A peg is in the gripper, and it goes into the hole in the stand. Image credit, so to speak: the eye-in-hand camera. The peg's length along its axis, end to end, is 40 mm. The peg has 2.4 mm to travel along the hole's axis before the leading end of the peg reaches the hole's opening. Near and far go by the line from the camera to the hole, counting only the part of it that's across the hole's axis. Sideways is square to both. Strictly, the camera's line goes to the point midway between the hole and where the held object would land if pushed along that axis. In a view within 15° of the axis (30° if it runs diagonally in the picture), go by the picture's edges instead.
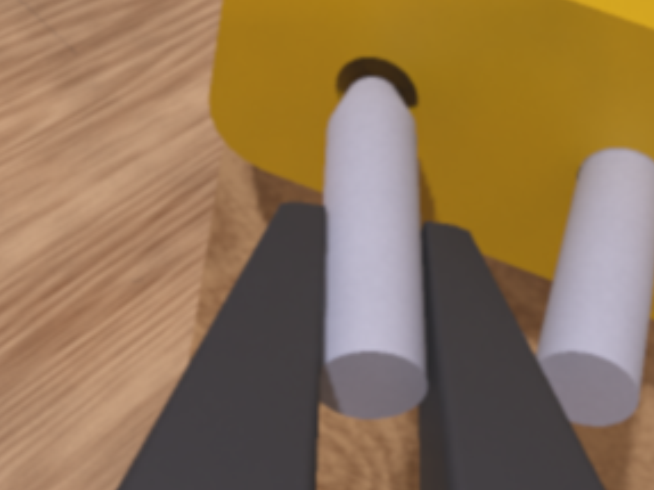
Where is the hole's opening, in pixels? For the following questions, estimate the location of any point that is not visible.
(376, 93)

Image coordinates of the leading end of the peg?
(372, 97)

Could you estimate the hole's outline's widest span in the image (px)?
86

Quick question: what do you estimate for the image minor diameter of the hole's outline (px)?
67

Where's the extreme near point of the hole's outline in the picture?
(392, 63)

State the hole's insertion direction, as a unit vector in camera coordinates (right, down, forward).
[0.30, -0.55, 0.78]

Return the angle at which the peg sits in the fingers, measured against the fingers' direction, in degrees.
0

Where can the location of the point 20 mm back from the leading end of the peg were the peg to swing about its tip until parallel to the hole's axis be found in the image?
(314, 204)

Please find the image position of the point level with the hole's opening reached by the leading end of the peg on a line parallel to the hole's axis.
(378, 86)

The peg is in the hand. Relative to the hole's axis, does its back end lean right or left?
right

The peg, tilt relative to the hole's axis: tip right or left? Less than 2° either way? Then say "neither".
left

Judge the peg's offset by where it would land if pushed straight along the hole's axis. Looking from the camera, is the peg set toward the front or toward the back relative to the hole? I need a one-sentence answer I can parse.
It is set toward the front.

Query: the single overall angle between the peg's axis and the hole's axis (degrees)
18
